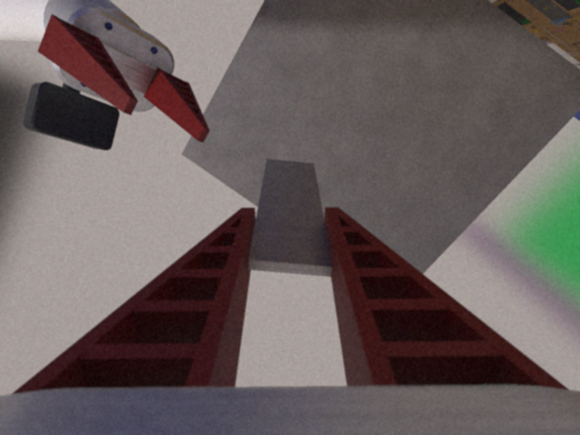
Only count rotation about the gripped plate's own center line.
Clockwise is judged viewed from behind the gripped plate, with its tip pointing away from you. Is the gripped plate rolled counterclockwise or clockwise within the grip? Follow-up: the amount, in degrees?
6° clockwise

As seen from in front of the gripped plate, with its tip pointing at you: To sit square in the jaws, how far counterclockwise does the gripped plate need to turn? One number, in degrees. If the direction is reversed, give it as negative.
-6

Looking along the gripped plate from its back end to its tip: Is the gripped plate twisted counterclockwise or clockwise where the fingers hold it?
Clockwise

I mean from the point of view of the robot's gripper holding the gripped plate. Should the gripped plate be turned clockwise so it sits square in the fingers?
No
